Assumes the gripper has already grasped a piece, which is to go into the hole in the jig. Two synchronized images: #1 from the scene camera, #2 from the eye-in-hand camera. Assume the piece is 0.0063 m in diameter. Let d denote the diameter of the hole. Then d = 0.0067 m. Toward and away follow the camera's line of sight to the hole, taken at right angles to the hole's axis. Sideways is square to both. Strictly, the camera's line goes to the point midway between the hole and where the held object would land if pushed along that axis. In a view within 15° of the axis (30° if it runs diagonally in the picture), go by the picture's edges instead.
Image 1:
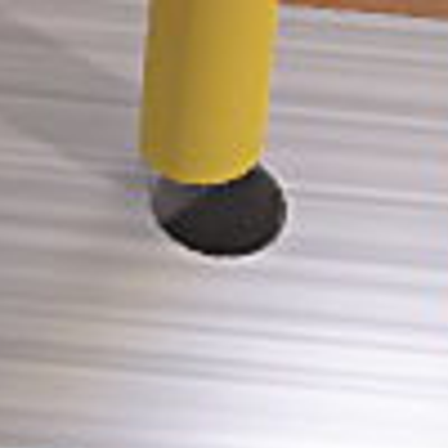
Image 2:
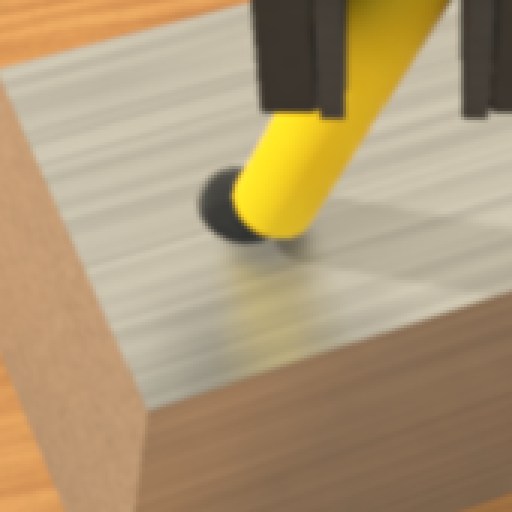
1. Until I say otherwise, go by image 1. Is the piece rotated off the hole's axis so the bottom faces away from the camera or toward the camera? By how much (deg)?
Toward, 2°
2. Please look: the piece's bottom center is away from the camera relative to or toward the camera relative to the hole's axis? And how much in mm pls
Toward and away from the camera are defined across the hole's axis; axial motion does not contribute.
Away, 1.4 mm
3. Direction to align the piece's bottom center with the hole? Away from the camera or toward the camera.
Toward
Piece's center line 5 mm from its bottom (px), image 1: (207, 70)
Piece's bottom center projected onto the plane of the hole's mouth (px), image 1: (188, 171)
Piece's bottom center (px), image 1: (201, 140)
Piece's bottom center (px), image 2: (274, 201)
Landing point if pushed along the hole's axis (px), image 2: (271, 219)
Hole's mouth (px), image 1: (217, 203)
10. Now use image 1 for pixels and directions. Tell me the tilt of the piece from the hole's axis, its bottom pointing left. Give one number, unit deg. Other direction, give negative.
-11
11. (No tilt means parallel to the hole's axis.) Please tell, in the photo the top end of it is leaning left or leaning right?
left
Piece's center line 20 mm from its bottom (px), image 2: (365, 48)
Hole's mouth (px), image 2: (243, 204)
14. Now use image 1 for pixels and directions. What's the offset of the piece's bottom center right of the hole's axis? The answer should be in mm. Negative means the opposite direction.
-1.9
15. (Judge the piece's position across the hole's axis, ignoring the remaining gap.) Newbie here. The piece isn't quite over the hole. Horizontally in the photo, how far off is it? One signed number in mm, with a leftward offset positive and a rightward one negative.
+1.9 mm
